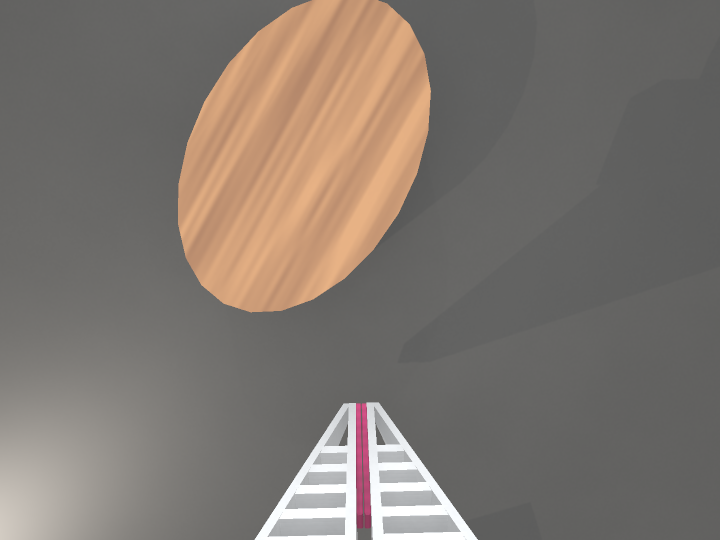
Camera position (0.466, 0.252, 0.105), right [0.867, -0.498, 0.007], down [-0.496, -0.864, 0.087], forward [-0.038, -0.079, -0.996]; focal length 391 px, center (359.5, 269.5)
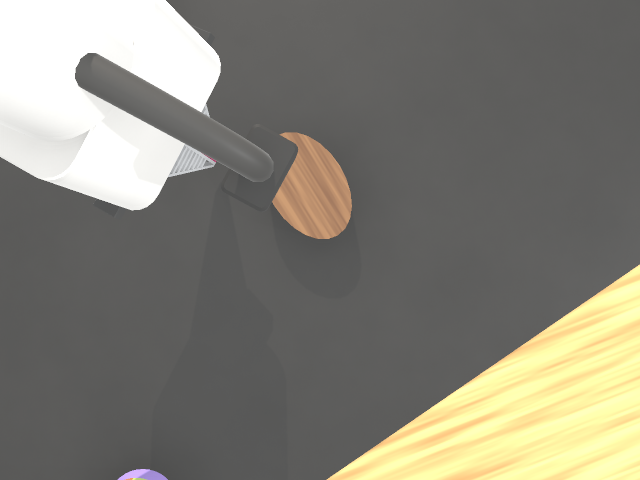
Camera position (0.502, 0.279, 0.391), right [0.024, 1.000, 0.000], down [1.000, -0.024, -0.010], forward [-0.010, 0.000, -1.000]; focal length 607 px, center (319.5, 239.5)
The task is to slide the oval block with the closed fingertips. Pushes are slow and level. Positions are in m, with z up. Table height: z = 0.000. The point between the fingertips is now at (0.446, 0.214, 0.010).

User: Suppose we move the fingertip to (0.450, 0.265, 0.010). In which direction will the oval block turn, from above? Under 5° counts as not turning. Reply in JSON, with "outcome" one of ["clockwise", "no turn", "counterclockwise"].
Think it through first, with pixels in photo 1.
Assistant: The push goes from (361, 409) to (268, 221).
In photo 1, it goes mostly up.
The center of mass is at (308, 166).
The push's line passes left of the center of mass.
Pushing up, left of the center of mass, turns it clockwise.
Answer: {"outcome": "clockwise"}

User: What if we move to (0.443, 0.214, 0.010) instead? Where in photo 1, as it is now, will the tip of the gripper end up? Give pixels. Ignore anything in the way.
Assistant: (350, 415)

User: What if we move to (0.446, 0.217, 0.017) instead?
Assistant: (354, 411)
